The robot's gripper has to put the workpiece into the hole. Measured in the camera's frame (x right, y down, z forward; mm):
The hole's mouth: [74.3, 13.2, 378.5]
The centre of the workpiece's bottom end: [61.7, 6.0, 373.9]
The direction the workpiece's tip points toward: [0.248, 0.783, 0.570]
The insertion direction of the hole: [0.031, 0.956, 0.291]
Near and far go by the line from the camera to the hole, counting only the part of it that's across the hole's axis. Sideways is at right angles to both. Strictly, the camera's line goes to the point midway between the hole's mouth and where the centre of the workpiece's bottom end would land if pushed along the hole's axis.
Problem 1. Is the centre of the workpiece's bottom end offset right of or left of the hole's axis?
left

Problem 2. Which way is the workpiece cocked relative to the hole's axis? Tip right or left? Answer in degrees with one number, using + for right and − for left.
9.2

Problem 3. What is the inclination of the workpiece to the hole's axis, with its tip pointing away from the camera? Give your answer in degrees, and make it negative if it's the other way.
20.8

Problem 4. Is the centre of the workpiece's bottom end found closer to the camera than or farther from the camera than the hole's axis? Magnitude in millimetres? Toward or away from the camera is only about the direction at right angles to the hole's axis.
closer, 4.4 mm
